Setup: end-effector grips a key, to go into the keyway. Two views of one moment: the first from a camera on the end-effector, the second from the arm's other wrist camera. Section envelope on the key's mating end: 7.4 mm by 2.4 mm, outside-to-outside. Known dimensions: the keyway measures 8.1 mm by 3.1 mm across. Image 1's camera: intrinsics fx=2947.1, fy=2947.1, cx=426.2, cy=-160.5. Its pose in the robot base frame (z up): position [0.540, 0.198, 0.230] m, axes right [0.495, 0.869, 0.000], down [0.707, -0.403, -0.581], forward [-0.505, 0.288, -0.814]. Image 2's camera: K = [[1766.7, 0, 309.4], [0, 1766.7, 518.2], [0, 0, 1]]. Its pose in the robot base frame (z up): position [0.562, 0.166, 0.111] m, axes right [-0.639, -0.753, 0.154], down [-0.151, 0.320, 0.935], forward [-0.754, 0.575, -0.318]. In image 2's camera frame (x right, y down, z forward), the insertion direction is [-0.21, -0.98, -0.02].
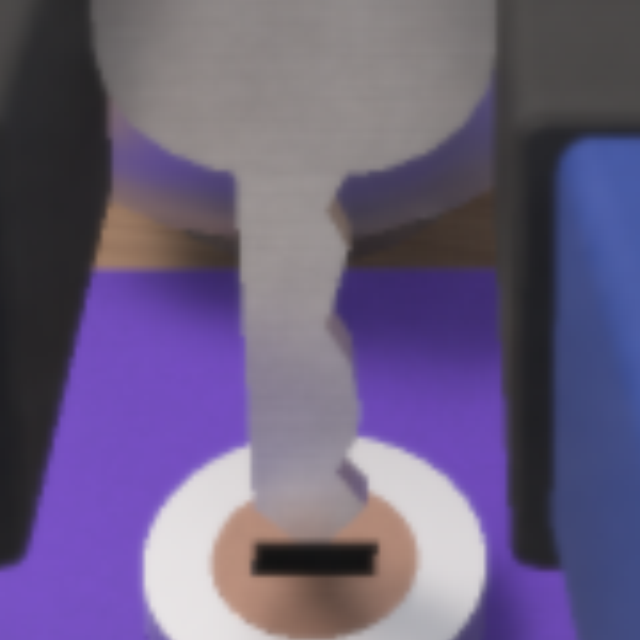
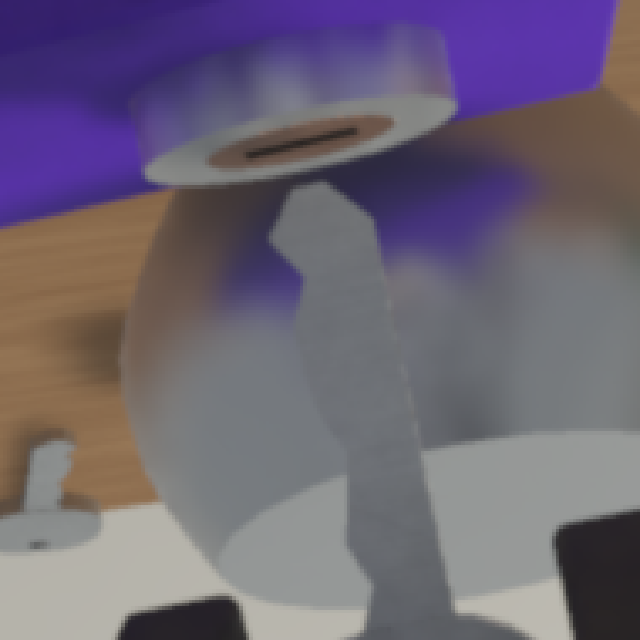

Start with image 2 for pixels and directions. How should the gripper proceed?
It's lined up and straight, so slide it straight in.
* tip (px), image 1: (313, 525)
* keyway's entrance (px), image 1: (314, 558)
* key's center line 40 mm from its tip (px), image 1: (296, 32)
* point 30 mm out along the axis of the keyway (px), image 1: (303, 208)
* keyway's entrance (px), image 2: (300, 142)
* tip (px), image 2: (310, 187)
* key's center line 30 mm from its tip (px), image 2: (400, 610)
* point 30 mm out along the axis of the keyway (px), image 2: (390, 565)
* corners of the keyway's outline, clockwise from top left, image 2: (241, 152), (355, 125), (359, 133), (247, 159)
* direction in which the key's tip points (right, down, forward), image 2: [-0.21, -0.98, -0.02]
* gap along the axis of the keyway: 0.32 cm
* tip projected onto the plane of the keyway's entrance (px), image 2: (300, 142)
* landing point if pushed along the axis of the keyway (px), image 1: (314, 560)
